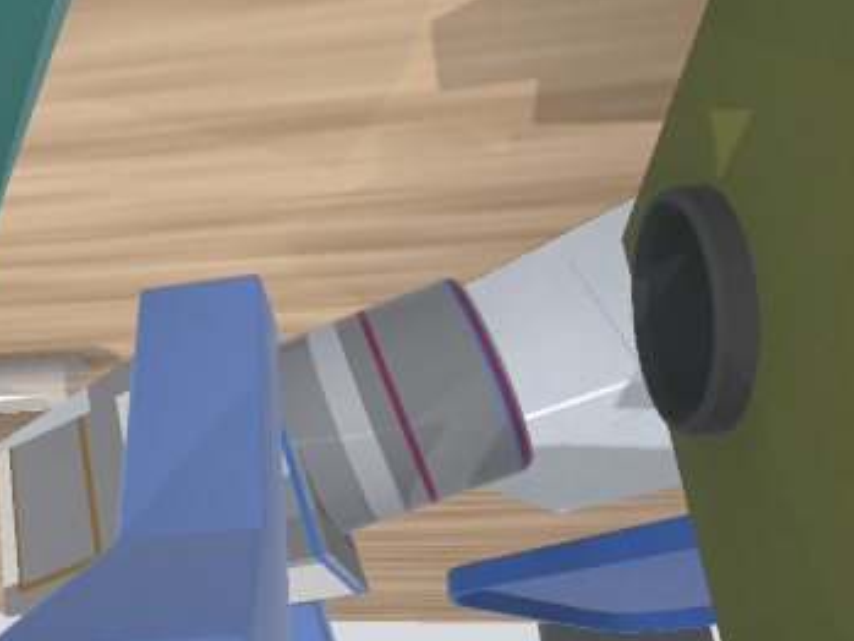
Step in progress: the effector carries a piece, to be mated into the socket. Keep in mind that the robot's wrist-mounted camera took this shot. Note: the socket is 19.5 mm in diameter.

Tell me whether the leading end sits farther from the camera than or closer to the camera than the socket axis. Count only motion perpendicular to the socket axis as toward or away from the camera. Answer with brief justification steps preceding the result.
Leading end at (490, 369), socket at (668, 312)
Gap along the axis ≈ 17.7 mm
Pushed straight in, it lands at (700, 358)
Its miss has a component of 28.6 px closer to the camera
Scale that way ≈ 3.94 px/mm
Offset = 28.6 / 3.94 = 7.3 mm
Final answer: closer
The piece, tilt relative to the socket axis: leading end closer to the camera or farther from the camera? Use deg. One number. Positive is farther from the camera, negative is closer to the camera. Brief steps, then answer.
If it were straight, the piece would be seen about 84° from end-on
It's seen about 83° from end-on
Its back end leans 84 - 83 = 1° closer to the camera, so its leading end points farther from the camera
Final answer: 1
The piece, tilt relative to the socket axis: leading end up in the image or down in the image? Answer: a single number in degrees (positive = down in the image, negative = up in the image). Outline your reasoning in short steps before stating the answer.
Leading end at (490, 369)
30 mm back along its center line: (193, 479)
If it were straight, that would be at (177, 387)
The difference has a component of 92.1 px down in the image
At about 10.2 px/mm, that's 92.1 / 10.2 = 9.0 mm
Its back end leans asin(9.0 / 30) = 17° that way, so its leading end points up in the image
Final answer: -17
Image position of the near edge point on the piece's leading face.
(507, 371)
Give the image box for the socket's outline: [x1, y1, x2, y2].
[636, 211, 708, 412]
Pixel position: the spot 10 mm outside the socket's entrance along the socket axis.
(559, 319)
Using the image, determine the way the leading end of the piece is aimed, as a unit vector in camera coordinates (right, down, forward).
[0.92, -0.36, -0.14]
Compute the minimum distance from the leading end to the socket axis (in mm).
8.5
